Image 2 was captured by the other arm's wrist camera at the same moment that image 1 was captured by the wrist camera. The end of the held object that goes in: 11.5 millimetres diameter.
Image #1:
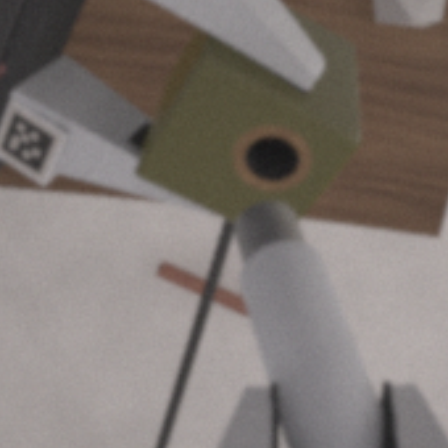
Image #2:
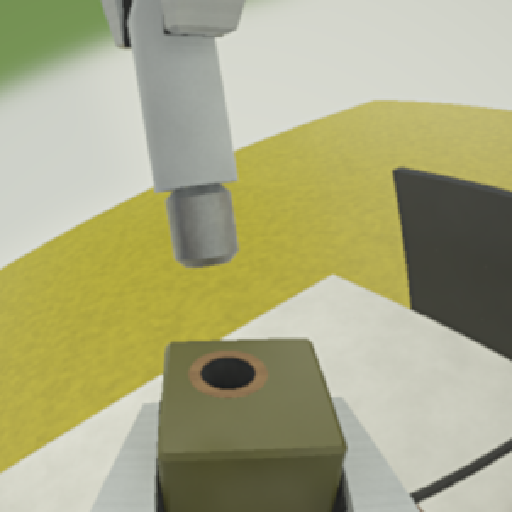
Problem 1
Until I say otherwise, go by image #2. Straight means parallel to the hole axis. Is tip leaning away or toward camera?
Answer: toward
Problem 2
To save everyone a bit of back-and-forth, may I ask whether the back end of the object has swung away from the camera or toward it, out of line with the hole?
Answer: Away
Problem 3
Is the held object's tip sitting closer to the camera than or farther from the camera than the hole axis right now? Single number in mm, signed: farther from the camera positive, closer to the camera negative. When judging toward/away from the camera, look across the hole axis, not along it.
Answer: -2
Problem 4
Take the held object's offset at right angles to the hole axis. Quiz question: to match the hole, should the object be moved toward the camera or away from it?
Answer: Away from it
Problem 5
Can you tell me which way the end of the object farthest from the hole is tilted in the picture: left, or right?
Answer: Left
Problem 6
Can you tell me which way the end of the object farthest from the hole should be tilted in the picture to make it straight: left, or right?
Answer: Right
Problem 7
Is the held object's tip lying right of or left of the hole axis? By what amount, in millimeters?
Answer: Left, 4 mm
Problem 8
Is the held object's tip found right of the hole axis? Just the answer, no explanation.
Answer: No
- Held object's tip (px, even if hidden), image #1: (263, 219)
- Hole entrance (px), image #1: (272, 159)
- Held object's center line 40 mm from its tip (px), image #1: (323, 396)
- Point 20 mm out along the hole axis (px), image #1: (265, 217)
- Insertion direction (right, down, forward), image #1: [0.09, -0.75, 0.66]
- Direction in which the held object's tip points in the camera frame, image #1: [-0.21, -0.76, 0.62]
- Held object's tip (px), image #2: (208, 263)
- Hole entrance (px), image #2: (228, 372)
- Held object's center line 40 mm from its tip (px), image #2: (174, 47)
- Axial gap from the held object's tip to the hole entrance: 26 mm
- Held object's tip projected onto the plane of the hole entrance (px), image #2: (211, 379)
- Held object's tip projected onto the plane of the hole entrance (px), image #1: (272, 142)
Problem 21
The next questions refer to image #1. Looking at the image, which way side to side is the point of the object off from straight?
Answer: Left
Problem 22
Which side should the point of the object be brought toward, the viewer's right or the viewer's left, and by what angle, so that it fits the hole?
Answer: The viewer's right, 17°
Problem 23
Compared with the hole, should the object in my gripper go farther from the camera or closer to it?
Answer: It should go farther from the camera.
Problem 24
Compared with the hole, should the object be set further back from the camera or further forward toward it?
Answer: Further back
